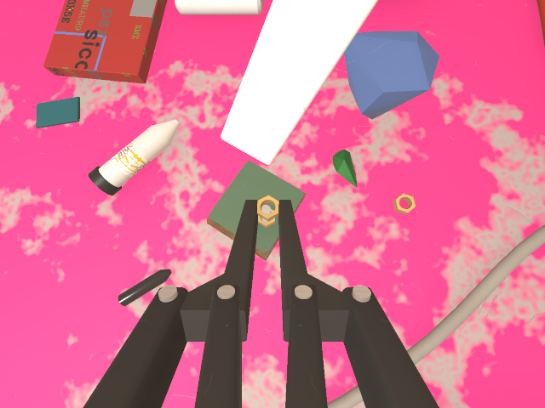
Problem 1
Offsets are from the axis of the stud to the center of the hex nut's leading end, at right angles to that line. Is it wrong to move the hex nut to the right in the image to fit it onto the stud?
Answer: Yes
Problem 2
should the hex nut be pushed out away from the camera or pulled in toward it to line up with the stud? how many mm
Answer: pushed out away from the camera, 3 mm
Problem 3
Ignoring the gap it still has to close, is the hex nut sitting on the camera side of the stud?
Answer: Yes
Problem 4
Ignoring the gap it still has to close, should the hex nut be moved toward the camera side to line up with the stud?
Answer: No
